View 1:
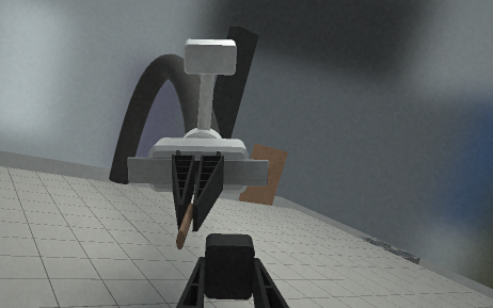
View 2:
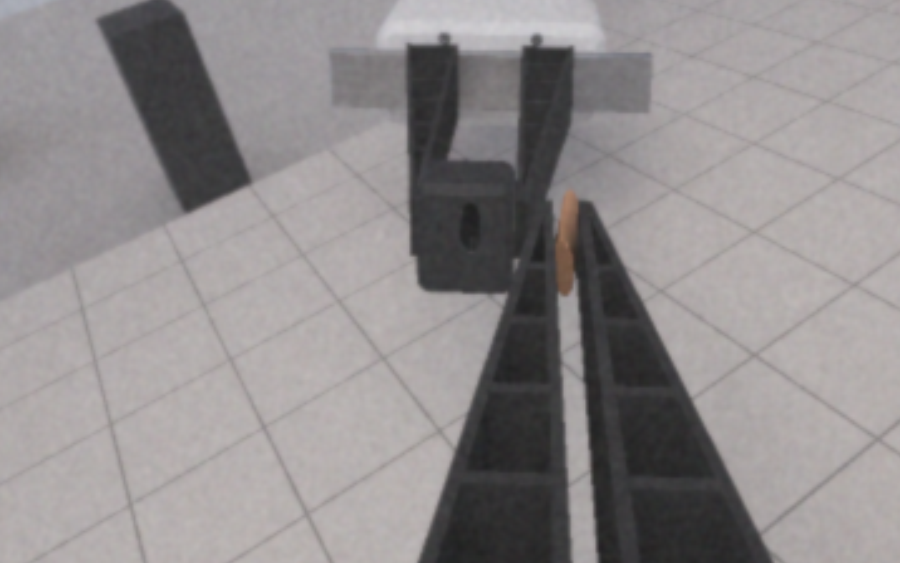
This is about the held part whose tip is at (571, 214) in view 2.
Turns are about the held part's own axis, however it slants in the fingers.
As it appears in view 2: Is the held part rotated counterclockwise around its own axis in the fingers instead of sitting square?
Yes
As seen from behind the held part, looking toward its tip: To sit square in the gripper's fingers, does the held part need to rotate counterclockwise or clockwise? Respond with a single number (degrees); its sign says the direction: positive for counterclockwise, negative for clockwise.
-6
